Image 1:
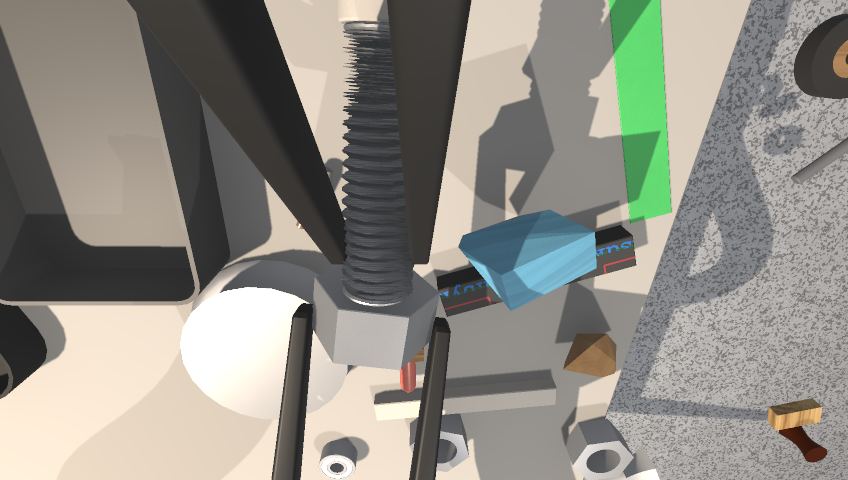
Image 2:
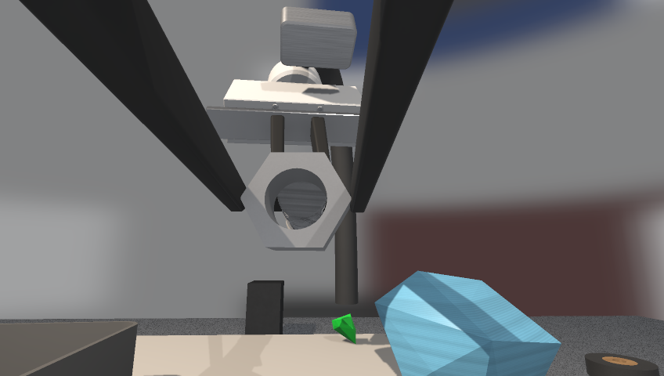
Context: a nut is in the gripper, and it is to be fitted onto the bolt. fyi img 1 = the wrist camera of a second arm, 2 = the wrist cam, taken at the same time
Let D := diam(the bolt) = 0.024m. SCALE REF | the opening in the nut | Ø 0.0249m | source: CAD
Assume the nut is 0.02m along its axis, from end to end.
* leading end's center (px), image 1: (378, 284)

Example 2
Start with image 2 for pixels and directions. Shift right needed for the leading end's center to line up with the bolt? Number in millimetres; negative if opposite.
+0.3
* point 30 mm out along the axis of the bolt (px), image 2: (300, 174)
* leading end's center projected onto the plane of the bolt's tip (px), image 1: (378, 279)

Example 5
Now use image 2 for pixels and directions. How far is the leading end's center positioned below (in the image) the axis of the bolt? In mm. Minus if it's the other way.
+7.4

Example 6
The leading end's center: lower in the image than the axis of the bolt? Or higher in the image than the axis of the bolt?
lower
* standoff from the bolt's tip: 1.9 mm
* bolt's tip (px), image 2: (302, 192)
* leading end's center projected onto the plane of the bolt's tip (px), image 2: (301, 208)

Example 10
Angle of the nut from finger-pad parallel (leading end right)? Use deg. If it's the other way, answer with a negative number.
+1
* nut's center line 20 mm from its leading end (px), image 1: (371, 332)

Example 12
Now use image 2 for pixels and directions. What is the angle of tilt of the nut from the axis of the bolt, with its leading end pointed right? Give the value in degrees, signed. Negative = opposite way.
+5

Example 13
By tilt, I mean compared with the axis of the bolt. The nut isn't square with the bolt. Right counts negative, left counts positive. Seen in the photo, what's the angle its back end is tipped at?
5°
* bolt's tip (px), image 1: (377, 289)
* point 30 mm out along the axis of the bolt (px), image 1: (374, 363)
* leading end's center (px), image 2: (301, 207)
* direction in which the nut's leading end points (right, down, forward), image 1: [0.15, -0.92, -0.35]
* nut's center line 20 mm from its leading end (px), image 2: (295, 198)
